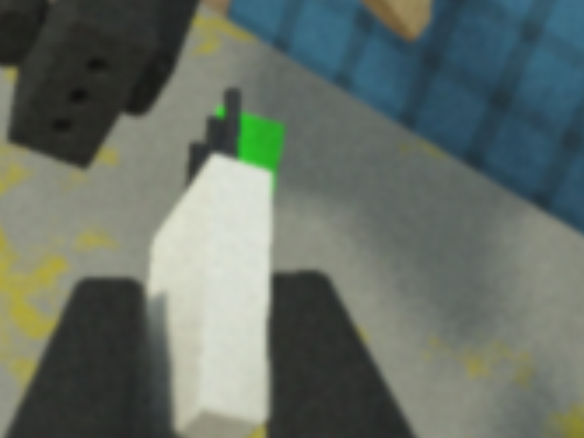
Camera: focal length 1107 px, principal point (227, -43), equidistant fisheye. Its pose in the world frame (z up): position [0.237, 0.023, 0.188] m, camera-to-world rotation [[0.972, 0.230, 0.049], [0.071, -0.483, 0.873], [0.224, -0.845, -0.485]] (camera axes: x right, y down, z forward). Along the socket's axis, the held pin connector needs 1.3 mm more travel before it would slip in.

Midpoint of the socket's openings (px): (79, 98)
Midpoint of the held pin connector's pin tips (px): (214, 120)
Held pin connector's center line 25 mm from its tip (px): (199, 396)
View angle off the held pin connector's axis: 47°
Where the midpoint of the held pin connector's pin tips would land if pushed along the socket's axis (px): (213, 110)
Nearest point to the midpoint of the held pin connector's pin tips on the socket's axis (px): (78, 109)
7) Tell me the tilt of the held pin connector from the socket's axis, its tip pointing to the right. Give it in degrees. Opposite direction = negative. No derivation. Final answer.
5
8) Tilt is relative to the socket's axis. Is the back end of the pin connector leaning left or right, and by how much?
Left, 5°
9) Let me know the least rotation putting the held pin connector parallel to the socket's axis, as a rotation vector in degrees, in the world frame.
[-8, -1, 3]
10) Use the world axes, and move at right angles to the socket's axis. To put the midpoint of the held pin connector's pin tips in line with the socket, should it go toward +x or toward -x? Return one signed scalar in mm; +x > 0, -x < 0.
-10.8
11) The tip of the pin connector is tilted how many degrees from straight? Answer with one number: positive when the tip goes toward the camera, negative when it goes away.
+7°
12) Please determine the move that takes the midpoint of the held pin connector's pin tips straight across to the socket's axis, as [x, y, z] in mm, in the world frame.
[-10.8, -1.4, -0.8]
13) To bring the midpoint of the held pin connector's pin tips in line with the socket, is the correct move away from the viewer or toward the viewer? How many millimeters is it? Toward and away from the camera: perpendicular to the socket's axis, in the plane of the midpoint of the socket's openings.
Toward, 1.1 mm
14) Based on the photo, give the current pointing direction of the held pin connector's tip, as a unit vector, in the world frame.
[-0.07, 0.99, 0.16]
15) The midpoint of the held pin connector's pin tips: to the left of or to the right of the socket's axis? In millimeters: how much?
Right, 10.8 mm
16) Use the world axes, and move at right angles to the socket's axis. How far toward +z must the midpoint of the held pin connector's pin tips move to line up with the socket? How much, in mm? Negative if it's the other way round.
-0.8
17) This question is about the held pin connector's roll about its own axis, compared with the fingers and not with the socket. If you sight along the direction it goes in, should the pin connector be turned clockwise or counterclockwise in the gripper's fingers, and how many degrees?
Counterclockwise, 25 degrees
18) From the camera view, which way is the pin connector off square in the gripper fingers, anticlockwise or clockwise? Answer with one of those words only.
clockwise
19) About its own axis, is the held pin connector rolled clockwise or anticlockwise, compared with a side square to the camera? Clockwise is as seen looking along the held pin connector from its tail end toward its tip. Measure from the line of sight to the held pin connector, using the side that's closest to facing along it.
Clockwise
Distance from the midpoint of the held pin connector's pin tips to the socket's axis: 10.9 mm
